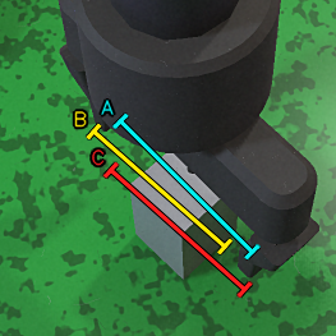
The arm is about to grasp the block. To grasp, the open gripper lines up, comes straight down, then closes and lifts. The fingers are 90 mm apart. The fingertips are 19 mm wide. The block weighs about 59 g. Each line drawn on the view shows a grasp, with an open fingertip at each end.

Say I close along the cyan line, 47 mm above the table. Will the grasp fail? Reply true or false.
false
